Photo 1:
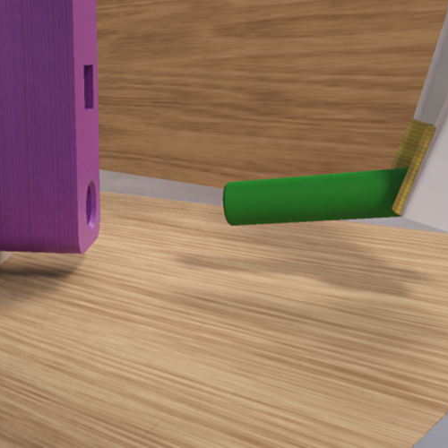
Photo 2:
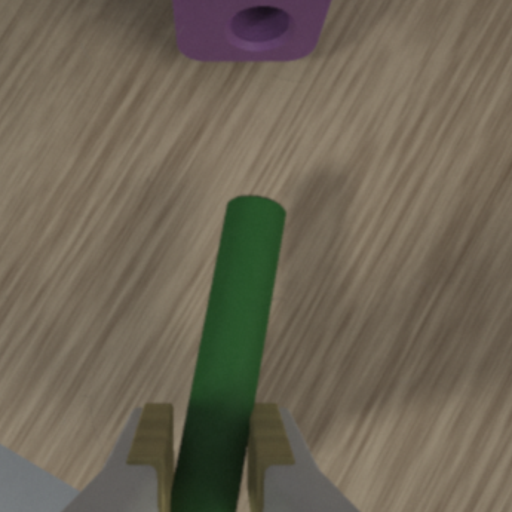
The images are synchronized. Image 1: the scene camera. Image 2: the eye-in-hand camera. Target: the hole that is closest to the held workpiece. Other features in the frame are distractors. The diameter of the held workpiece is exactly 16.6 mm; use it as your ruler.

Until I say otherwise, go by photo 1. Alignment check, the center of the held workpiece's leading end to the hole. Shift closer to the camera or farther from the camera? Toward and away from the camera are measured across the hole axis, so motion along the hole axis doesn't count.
farther
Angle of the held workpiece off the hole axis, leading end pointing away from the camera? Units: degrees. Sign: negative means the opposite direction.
11.8
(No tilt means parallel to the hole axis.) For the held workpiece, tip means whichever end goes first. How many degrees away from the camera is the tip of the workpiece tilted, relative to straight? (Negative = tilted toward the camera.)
11.8°
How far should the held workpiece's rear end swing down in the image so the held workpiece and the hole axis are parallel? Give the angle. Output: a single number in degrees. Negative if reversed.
4.8
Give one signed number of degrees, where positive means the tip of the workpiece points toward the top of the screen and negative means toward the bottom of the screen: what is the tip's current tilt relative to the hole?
-4.8
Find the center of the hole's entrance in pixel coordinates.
(91, 205)
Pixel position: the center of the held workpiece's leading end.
(227, 204)
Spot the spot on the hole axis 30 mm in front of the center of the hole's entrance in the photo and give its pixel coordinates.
(167, 206)
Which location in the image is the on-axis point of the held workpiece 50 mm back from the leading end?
(372, 194)
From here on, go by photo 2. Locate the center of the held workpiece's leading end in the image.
(256, 207)
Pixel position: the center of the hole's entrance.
(259, 30)
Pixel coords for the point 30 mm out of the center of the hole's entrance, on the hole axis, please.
(260, 130)
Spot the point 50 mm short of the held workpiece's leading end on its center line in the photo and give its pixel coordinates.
(224, 387)
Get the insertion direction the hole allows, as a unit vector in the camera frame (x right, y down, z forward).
[0.00, -1.00, 0.10]
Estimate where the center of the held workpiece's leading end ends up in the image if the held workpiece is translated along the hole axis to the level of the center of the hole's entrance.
(255, 26)
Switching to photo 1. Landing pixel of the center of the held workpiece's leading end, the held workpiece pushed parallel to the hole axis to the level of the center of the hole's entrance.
(90, 201)
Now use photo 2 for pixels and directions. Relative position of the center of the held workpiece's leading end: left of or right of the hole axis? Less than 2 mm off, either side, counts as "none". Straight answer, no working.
none
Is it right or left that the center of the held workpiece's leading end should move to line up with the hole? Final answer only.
right
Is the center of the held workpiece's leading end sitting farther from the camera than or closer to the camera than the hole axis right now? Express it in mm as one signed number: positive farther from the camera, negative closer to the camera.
-2
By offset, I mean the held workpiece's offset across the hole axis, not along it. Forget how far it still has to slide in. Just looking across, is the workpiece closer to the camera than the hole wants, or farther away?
closer
